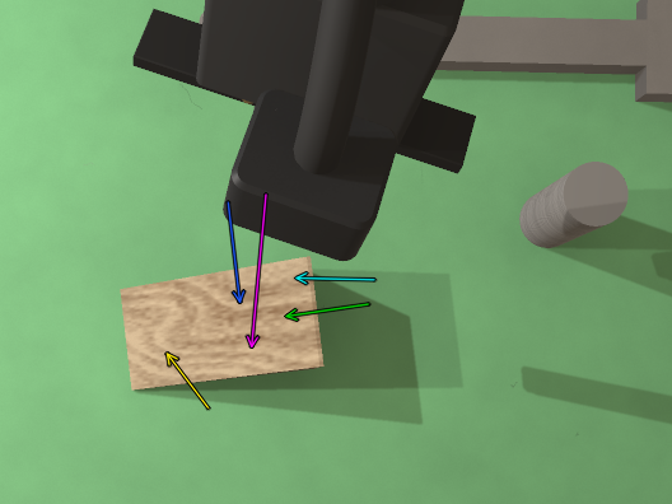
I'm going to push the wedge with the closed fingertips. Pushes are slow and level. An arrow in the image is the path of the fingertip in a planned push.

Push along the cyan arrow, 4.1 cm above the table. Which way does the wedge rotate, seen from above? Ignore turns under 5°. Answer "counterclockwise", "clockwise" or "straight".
counterclockwise
